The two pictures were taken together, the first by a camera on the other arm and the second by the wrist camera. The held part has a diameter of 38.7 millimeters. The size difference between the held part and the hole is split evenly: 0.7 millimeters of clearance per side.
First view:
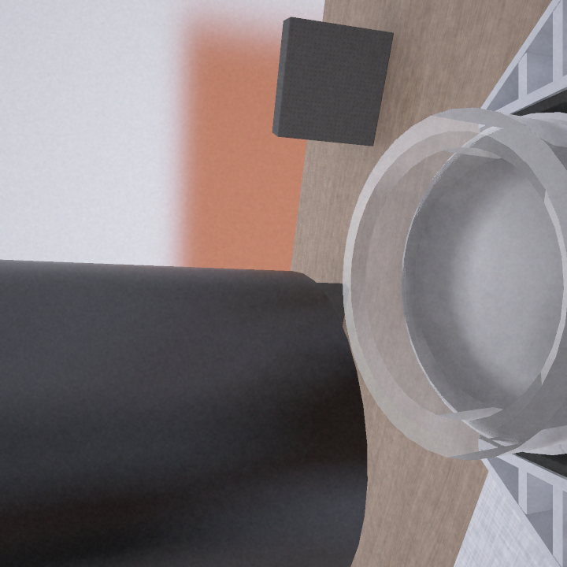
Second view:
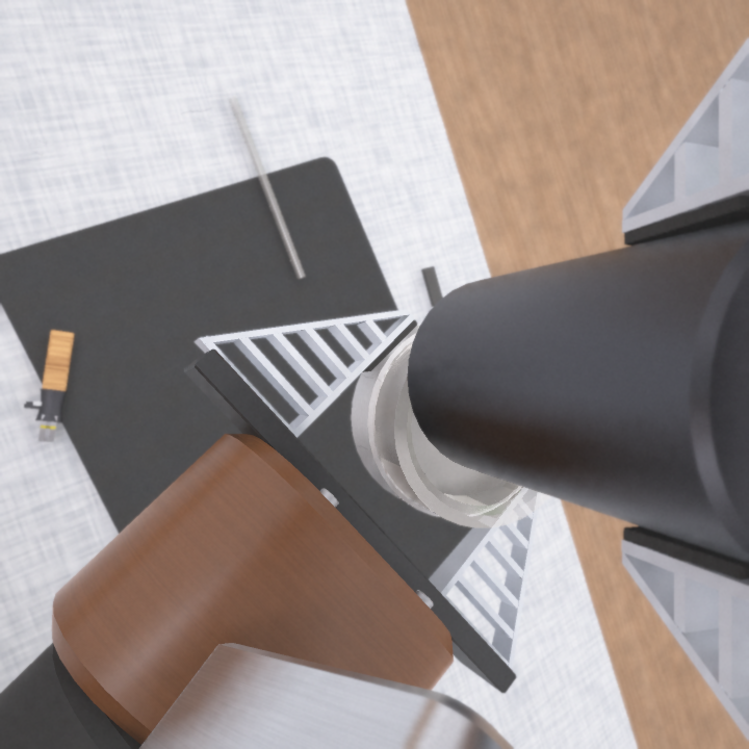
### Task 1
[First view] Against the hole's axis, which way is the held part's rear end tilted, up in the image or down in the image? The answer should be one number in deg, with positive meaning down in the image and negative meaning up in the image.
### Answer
-2

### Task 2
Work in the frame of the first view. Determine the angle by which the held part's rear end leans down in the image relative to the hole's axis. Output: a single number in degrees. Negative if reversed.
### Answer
-2

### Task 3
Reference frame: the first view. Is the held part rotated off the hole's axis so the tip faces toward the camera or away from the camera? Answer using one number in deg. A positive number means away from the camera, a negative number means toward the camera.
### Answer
-2

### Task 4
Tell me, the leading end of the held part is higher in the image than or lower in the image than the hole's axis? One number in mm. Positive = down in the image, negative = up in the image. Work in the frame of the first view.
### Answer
+17.4
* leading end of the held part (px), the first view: (287, 419)
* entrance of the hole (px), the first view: (428, 283)
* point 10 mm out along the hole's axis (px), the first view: (372, 284)
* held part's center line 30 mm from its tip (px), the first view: (27, 442)
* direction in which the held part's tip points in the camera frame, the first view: [0.93, 0.03, 0.37]
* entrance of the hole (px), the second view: (491, 425)
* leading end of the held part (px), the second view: (495, 375)
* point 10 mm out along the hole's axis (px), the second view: (512, 430)
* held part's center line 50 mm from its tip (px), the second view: (706, 386)
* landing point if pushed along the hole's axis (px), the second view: (446, 372)
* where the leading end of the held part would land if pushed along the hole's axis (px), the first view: (430, 401)

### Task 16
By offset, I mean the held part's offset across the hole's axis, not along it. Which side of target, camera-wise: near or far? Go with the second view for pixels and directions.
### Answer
Near.

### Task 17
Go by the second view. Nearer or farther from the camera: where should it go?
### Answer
farther
